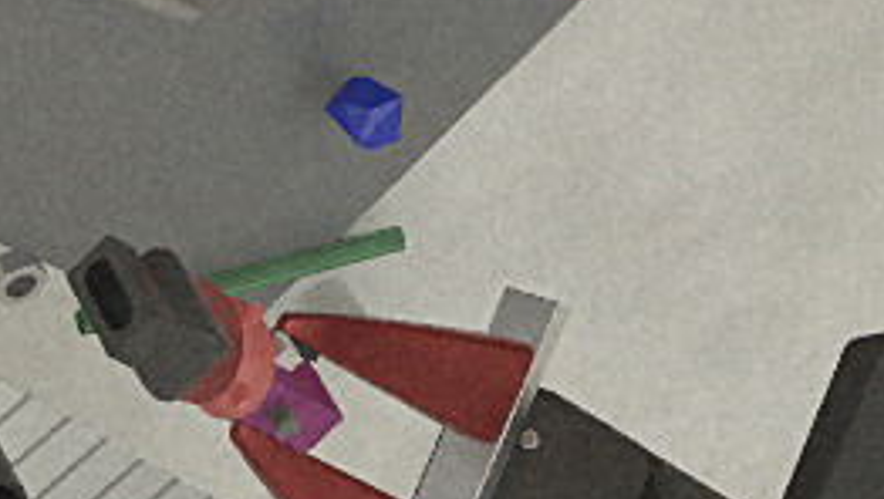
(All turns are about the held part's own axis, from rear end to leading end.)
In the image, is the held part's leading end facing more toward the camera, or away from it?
toward

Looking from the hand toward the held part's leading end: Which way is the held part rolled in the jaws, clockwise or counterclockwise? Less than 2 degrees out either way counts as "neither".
counterclockwise
